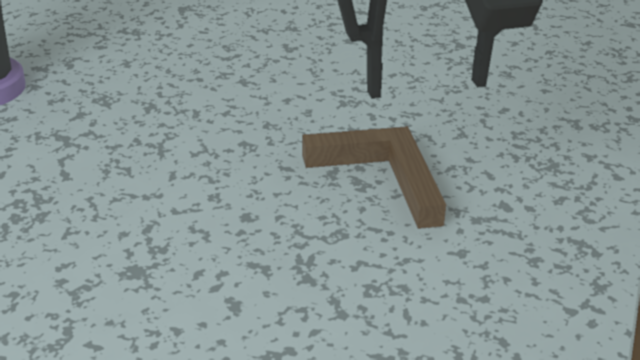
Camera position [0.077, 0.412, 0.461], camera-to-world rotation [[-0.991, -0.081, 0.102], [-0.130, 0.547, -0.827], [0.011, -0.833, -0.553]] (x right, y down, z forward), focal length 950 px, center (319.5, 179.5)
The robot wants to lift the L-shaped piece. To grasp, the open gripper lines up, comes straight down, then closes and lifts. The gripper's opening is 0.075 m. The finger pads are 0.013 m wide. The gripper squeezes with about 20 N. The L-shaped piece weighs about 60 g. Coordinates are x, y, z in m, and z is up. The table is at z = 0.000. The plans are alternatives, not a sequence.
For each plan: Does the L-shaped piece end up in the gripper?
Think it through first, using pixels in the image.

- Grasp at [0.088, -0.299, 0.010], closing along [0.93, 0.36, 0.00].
Open fingertips: [366, 170] and [447, 160]
Their height above the table: 0.010 m
Way in: clear.
The fingers overlap it by 0.012 m from their tips.
Width at the pads: 0.022 m
Once gripped, the pads press on it head-on.
Weight: about 60 g
Center of mass: [386, 164], 0.018 m horizontally from the middle of where it's gripped
The pads can hold that.
Answer: Yes.

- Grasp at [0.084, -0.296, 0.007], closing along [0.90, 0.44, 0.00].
Open fingertips: [371, 176] and [449, 162]
Their height above the table: 0.007 m
Way in: clear.
The fingers overlap it by 0.015 m from their tips.
Width at the pads: 0.023 m
Once gripped, the pads press on it about 5° from head-on.
Weight: about 60 g
Center of mass: [386, 164], 0.019 m horizontally from the middle of where it's gripped
The pads can hold that.
Answer: Yes.

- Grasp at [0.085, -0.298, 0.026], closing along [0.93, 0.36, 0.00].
Open fingertips: [370, 154] and [452, 145]
Their height above the table: 0.026 m
Way in: clear.
Between the pads: nothing. They close 0.004 m short of it.
Answer: No.

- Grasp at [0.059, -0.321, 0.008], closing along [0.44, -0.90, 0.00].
Open fingertips: [424, 136] and [458, 178]
Their height above the table: 0.008 m
Way in: clear.
Between the pads: nothing. They close 0.011 m to the side of it.
Answer: No.

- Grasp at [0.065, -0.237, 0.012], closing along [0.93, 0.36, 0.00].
Open fingertips: [387, 210] and [473, 199]
Their height above the table: 0.012 m
Way in: clear.
The fingers overlap it by 0.011 m from their tips.
Width at the pads: 0.021 m
Once gripped, the pads press on it head-on.
Weight: about 60 g
Center of mass: [386, 164], 0.070 m horizontally from the middle of where it's gripped
The pads can hold that.
Answer: Yes.
